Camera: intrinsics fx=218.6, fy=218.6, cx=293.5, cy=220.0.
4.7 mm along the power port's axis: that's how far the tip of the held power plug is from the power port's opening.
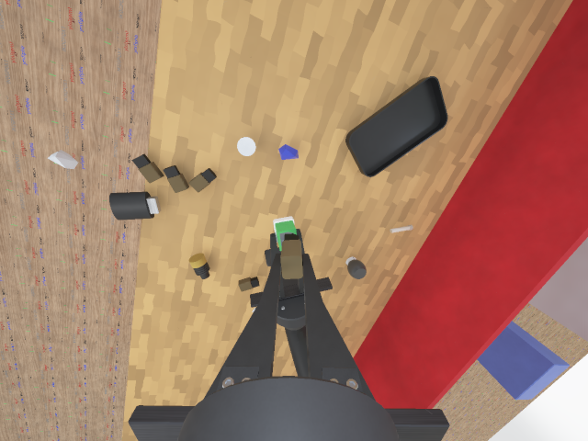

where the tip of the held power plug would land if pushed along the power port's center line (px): (291, 239)
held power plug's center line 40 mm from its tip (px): (292, 264)
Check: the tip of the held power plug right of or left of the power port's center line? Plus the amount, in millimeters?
right, 4.0 mm
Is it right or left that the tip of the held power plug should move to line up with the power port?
left
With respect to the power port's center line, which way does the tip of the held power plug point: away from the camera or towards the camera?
away
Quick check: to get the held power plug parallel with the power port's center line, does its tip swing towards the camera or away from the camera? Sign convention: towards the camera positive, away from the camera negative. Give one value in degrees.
10.5
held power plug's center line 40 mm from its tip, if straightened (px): (301, 268)
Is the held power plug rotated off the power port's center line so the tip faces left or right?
right
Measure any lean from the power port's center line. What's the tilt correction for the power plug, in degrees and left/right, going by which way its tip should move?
9.7° left
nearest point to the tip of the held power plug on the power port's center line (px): (288, 242)
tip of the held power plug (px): (292, 242)
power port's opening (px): (287, 240)
